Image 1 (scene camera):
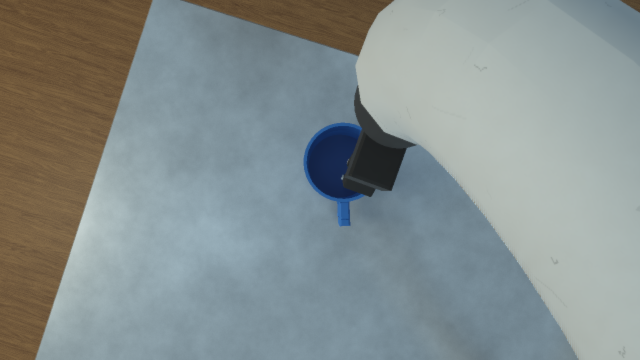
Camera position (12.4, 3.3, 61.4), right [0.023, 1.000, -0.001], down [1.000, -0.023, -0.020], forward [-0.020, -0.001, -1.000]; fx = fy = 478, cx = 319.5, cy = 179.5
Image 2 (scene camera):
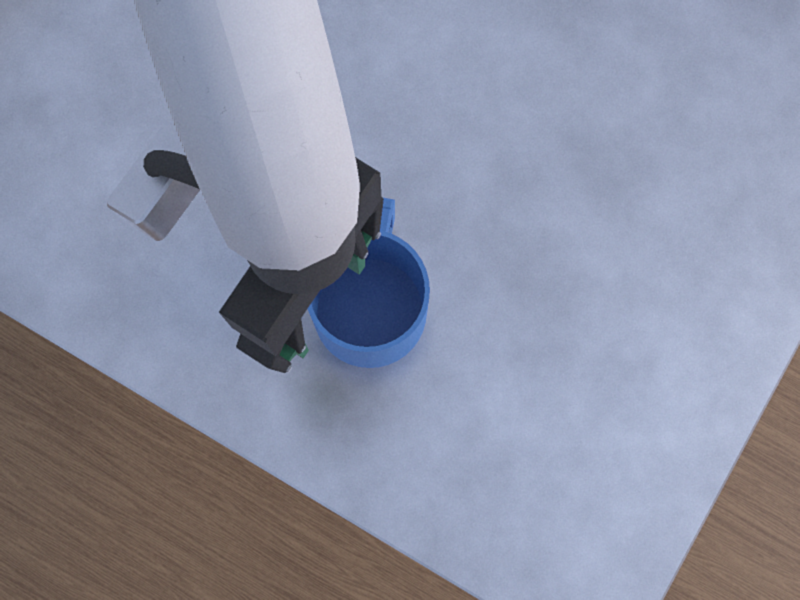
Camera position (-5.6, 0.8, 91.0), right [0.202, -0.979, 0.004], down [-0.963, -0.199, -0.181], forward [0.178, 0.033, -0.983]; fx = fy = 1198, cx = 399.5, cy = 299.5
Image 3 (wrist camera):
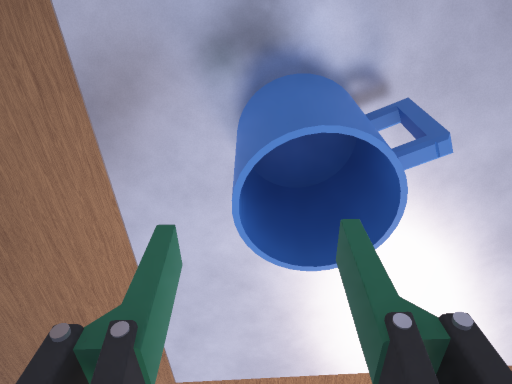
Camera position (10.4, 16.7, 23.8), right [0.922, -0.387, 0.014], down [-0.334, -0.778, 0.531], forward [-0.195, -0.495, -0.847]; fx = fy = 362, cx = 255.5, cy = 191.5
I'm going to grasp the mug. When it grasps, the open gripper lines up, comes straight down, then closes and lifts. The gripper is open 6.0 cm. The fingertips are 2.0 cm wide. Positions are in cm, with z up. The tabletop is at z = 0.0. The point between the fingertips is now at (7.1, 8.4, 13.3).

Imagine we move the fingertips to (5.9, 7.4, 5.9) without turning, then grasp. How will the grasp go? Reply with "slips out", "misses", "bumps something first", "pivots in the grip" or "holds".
holds
